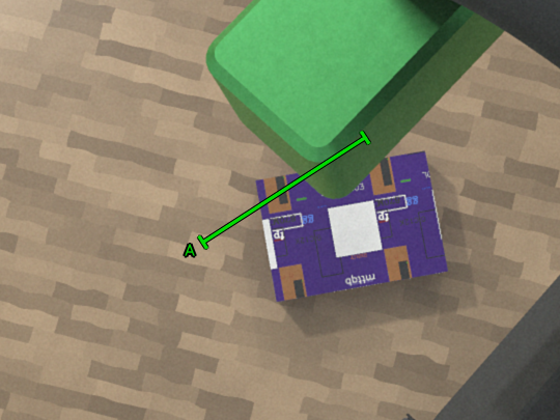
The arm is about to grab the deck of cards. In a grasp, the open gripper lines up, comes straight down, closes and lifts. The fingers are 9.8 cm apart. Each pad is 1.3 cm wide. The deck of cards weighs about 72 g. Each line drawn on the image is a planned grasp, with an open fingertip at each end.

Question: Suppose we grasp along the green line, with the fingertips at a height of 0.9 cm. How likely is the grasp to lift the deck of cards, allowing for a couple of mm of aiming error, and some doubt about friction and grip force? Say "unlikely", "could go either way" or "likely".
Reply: unlikely
